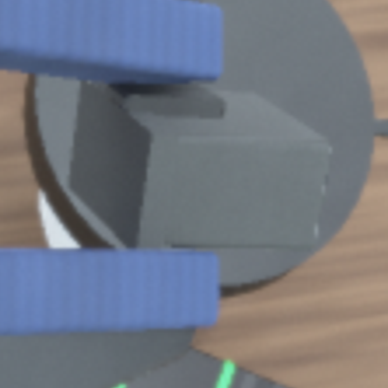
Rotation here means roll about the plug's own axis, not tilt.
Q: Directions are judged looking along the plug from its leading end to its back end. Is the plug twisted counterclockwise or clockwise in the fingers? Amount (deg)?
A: 18.7° counterclockwise
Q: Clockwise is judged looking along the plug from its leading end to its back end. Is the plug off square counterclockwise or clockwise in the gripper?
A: Counterclockwise
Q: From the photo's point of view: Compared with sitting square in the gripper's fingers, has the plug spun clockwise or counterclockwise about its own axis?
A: Clockwise
